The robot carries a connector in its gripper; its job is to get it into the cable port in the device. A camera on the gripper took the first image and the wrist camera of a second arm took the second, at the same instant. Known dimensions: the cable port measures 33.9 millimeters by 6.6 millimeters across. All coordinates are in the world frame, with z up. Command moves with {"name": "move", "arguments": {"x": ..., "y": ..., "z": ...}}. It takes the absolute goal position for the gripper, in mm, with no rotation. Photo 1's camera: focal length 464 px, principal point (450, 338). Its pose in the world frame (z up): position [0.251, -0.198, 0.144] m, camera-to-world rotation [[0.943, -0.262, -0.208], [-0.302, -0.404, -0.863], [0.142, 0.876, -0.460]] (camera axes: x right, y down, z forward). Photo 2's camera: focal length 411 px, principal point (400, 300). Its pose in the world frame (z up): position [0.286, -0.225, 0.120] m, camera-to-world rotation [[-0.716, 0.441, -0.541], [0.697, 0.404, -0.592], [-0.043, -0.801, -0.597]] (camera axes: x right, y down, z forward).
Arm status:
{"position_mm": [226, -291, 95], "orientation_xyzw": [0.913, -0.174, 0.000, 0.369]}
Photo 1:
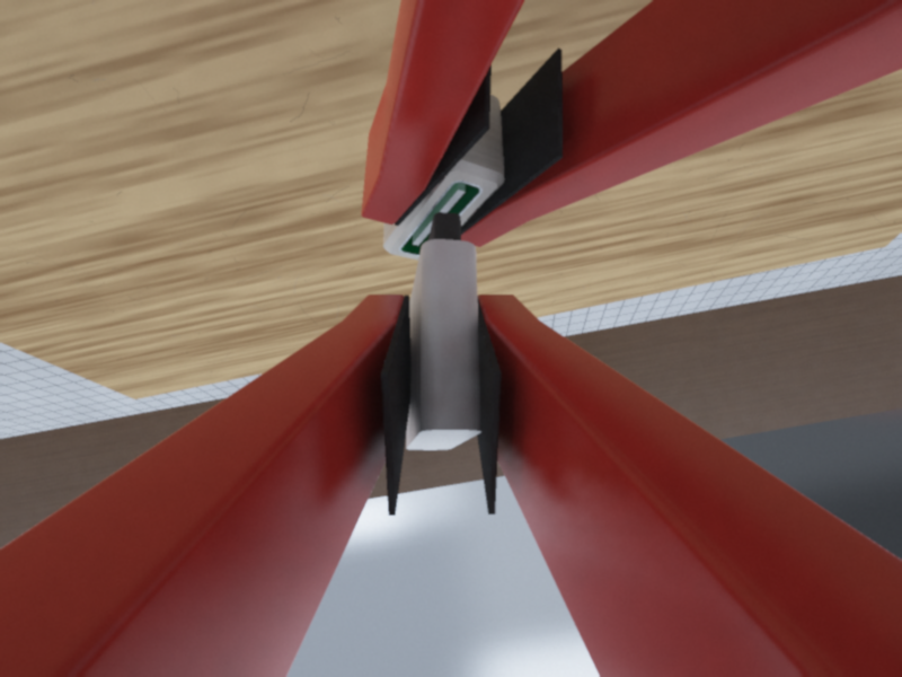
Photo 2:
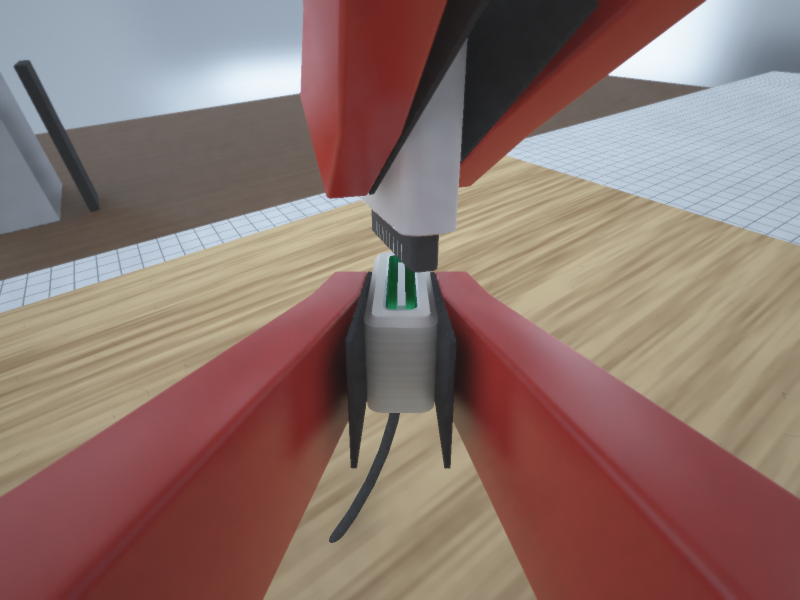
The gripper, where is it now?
[226, -291, 95]
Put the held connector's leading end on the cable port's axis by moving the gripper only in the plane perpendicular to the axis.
{"name": "move", "arguments": {"x": 226, "y": -291, "z": 95}}
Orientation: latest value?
[0.913, -0.174, 0.000, 0.369]
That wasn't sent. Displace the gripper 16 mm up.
{"name": "move", "arguments": {"x": 226, "y": -291, "z": 111}}
